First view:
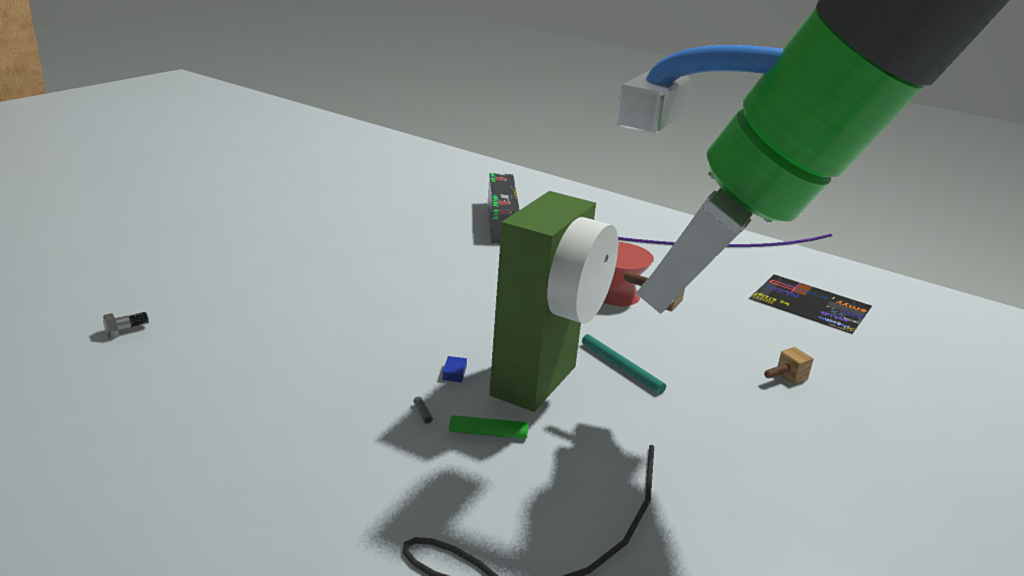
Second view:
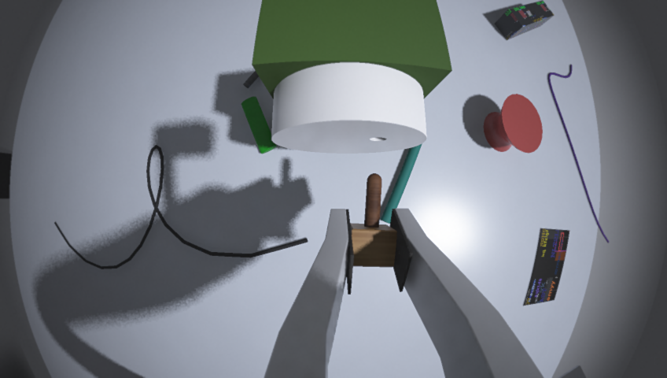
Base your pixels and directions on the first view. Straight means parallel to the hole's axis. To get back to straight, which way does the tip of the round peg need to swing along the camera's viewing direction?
Toward the camera
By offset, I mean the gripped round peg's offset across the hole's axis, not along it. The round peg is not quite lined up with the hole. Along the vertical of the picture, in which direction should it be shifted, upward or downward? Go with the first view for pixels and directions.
Upward
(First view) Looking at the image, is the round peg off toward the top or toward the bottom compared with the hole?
It's off toward the bottom of the image.
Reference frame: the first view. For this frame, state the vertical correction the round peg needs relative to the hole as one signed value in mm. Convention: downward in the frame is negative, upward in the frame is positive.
+6.8 mm
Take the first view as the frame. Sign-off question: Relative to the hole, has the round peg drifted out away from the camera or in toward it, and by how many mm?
Out away from the camera, 3.0 mm
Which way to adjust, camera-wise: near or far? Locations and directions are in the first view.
Near.
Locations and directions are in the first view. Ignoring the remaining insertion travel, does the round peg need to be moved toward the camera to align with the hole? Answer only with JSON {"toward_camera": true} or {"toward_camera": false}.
{"toward_camera": true}
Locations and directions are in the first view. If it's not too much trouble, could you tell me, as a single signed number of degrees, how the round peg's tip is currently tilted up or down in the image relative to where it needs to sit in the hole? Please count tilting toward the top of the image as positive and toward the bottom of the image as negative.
+2°
